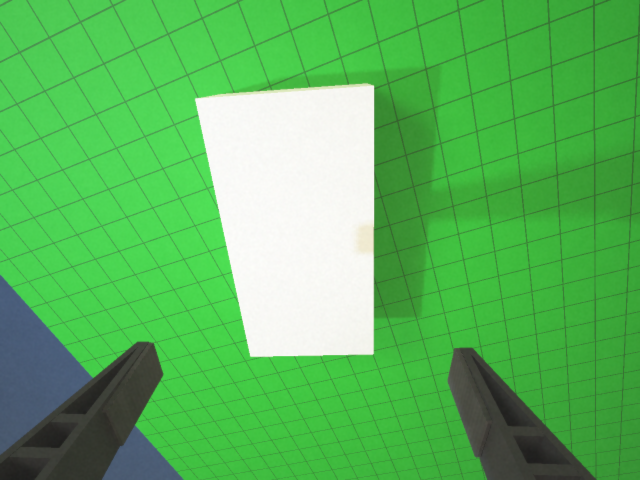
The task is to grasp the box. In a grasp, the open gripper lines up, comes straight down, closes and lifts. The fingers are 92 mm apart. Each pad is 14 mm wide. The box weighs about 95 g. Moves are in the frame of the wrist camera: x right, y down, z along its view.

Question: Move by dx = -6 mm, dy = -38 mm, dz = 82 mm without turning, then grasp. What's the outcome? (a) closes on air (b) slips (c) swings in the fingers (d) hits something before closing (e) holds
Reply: e
